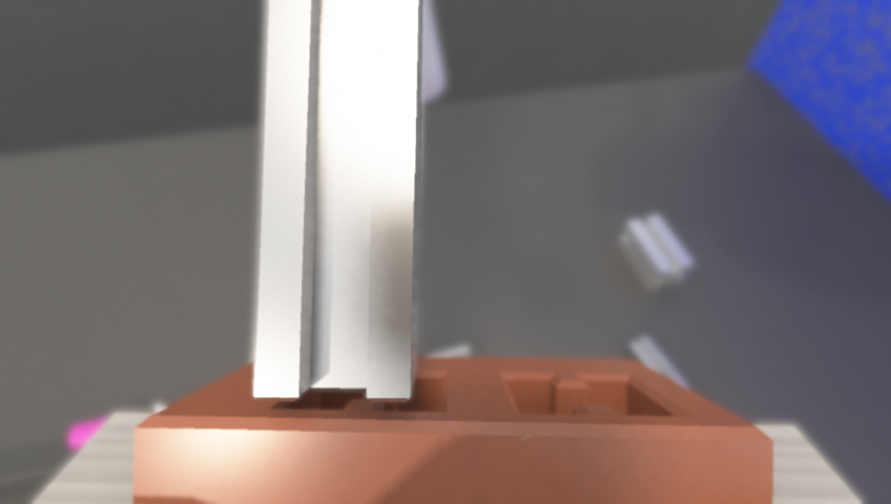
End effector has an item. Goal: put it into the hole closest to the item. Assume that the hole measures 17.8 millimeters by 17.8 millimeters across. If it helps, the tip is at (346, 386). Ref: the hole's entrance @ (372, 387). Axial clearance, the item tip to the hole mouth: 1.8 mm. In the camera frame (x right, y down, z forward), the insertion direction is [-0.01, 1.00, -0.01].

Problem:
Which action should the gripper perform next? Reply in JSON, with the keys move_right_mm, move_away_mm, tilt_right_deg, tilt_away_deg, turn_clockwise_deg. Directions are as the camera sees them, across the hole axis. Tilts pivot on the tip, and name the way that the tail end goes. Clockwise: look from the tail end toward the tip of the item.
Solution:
{"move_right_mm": 3.1, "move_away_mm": 6.1, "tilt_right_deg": 0, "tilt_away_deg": -3, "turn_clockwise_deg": 2}
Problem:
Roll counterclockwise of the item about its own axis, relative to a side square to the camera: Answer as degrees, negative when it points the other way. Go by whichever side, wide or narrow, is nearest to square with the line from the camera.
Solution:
-10
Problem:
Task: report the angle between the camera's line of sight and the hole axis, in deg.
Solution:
75 degrees
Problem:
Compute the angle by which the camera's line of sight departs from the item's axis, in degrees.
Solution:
78 degrees
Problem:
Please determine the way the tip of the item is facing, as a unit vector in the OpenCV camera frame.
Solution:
[-0.02, 1.00, -0.06]
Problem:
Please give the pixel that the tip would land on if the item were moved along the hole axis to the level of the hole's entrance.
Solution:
(346, 401)
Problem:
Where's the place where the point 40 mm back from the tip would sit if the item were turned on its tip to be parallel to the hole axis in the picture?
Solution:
(352, 44)
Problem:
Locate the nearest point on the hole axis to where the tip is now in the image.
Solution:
(372, 373)
